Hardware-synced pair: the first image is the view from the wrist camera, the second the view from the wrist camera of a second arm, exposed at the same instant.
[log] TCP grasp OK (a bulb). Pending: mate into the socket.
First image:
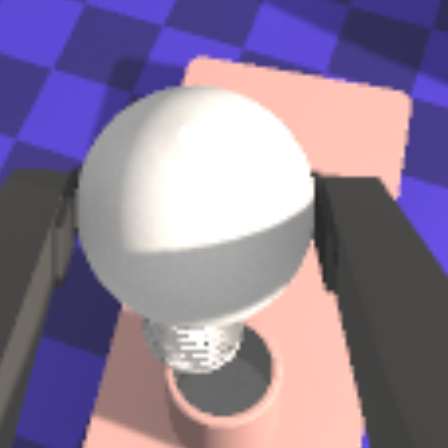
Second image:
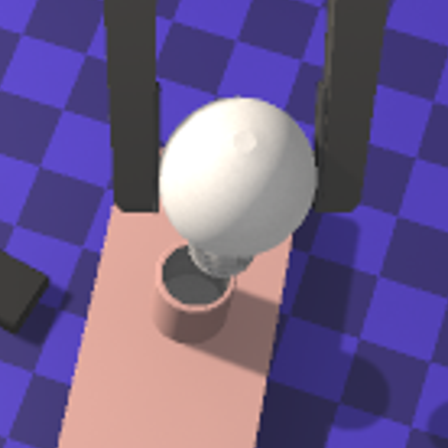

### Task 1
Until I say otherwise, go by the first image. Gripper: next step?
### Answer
Swing the bulb's back end 2.2° left and 4.5° to the near side, pivoting on its leading end. Move the bulb 3.9 mm right. Then slide it straight in.

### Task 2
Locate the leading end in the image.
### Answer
(193, 329)

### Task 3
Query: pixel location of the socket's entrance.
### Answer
(222, 366)

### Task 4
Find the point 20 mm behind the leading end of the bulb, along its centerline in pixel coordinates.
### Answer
(194, 253)

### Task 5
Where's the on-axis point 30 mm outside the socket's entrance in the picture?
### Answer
(220, 276)

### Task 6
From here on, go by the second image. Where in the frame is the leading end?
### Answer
(222, 247)

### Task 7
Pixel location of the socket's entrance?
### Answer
(196, 275)

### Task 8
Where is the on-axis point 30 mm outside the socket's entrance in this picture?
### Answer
(212, 202)

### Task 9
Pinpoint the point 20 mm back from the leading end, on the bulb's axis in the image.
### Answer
(231, 204)

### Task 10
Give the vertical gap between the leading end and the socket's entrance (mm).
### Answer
12.9 mm

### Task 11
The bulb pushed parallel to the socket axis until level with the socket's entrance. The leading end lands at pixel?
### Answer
(214, 276)

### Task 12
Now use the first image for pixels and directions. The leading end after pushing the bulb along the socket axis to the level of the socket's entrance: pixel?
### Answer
(195, 364)

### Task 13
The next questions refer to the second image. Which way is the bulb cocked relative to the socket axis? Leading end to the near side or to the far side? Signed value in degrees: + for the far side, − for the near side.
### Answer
4.9

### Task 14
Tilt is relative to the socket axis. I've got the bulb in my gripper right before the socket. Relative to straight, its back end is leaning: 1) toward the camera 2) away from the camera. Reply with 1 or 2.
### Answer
1
